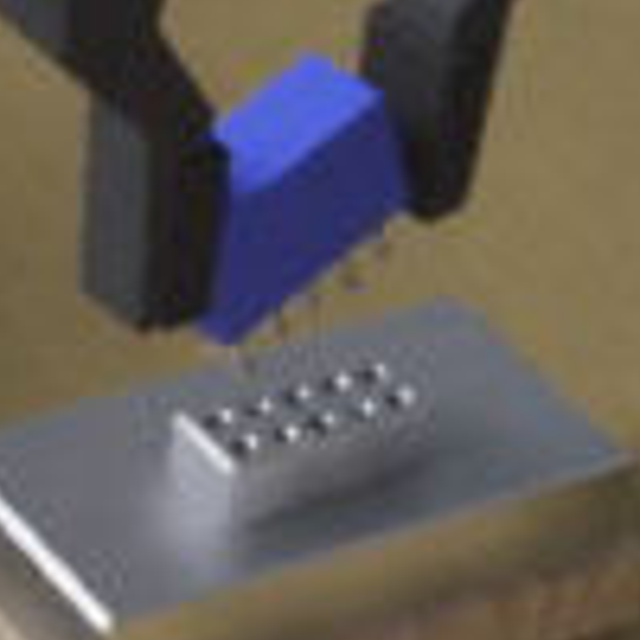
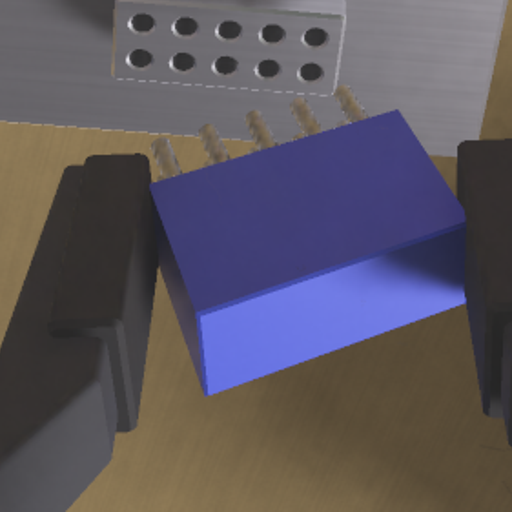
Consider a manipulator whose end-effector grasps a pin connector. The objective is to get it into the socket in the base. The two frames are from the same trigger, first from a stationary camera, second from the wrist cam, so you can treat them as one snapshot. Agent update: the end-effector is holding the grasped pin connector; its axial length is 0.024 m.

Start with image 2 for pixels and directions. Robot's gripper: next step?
Tilt the pin connector's rear end 20.9° left, pivoting on its leading end. Roll it 8.5° clockwise, as seen from its rear end. Move the pin connector 3.7 mm left. Then guide it straight in.
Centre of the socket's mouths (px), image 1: [307, 409]
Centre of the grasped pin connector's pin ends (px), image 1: [299, 303]
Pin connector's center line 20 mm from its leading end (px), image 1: [262, 170]
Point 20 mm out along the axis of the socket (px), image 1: [330, 258]
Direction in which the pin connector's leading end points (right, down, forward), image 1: [0.18, 0.70, 0.69]
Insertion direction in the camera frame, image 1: [-0.13, 0.82, 0.55]
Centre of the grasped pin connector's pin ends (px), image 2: [254, 135]
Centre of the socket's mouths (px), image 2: [227, 49]
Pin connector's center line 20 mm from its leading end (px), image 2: [324, 277]
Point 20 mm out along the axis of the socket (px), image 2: [217, 165]
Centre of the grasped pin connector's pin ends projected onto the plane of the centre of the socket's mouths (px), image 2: [258, 48]
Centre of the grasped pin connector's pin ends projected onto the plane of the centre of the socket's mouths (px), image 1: [281, 420]
